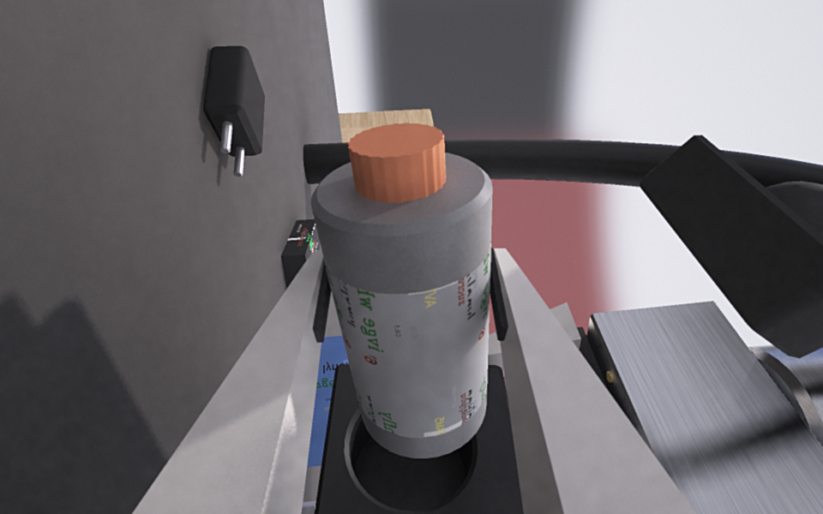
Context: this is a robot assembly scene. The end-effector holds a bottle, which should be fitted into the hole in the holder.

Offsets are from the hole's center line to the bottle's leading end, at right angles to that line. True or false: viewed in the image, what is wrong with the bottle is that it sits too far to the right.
True

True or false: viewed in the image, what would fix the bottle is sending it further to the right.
False

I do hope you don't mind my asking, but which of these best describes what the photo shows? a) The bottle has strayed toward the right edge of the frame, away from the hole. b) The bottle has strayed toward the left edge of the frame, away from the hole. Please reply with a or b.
a

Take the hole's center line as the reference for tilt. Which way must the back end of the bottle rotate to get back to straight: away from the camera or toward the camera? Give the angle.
Toward the camera, 5°

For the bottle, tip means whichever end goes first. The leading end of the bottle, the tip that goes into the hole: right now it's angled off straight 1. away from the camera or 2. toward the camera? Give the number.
2

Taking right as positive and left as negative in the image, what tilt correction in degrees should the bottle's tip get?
-6°

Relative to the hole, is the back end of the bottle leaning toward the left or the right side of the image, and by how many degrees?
Toward the left side, 6 degrees

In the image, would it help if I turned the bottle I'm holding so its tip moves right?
No
